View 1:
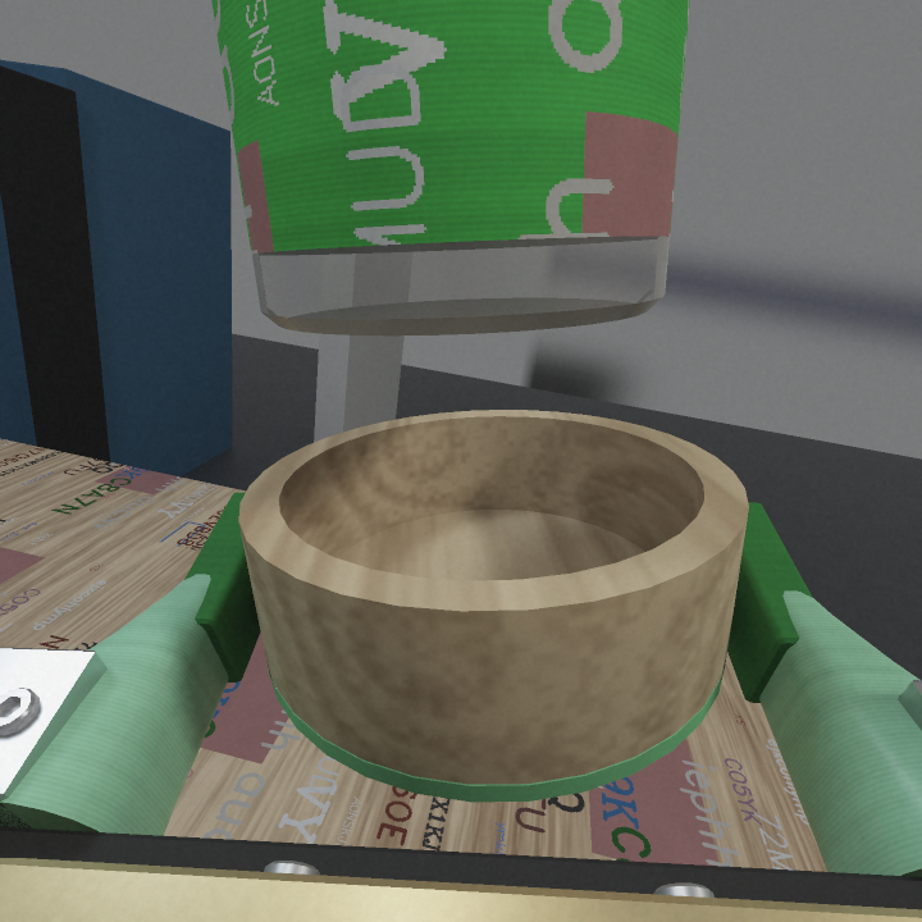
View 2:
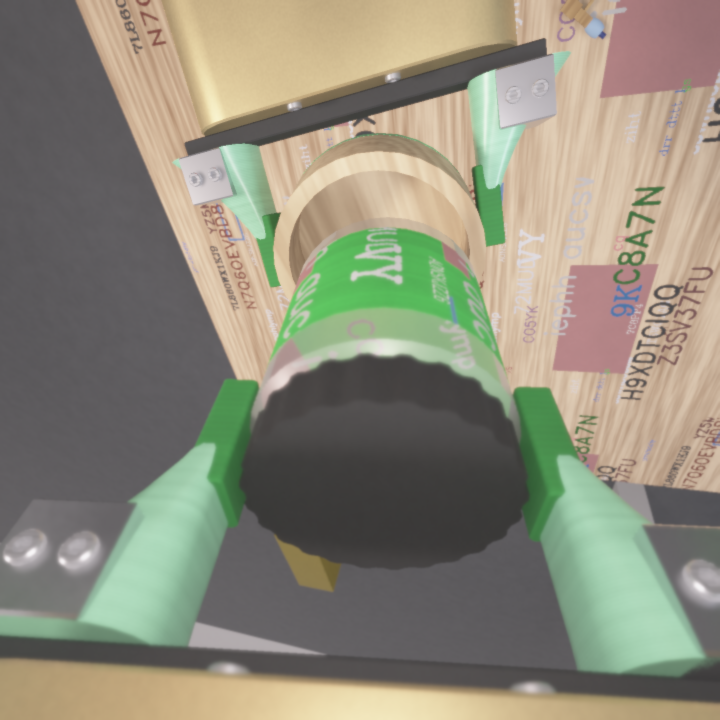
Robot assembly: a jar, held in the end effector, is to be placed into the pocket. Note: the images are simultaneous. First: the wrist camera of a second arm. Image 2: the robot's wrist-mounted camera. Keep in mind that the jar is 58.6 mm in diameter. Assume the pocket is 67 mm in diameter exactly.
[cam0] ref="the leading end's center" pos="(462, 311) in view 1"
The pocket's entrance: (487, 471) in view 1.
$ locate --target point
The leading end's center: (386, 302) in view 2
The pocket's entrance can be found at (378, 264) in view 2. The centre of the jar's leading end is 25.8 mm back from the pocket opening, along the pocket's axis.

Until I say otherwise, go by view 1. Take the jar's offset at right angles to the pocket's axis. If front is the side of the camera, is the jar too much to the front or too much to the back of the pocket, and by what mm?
Too much to the back, 1.6 mm.

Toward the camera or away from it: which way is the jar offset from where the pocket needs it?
Away

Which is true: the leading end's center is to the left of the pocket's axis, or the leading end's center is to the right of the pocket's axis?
left

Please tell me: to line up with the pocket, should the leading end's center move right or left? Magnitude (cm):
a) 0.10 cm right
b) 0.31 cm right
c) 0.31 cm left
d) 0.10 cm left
b

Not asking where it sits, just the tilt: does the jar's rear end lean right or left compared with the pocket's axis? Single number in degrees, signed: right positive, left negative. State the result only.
0

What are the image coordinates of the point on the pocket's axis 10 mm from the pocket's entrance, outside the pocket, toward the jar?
(485, 413)

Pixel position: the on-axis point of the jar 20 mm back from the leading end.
(456, 166)

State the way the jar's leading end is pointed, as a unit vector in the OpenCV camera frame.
[0.04, 0.94, 0.34]

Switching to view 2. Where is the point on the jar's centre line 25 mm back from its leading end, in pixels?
(385, 349)

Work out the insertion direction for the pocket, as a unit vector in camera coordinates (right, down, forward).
[0.06, -0.63, 0.78]

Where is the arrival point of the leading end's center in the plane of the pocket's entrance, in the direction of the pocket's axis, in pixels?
(387, 266)

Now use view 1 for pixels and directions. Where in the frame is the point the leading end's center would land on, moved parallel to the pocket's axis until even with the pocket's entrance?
(468, 468)
